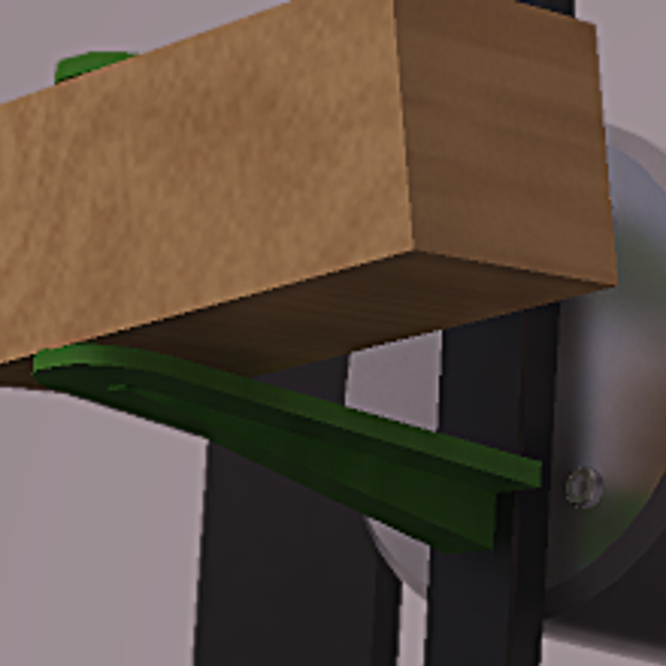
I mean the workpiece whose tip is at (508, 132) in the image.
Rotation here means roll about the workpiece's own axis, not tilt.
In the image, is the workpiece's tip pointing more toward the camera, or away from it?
Toward
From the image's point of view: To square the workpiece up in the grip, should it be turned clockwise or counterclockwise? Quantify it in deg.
8.2° clockwise
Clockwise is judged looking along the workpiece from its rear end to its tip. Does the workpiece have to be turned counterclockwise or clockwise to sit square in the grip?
Counterclockwise
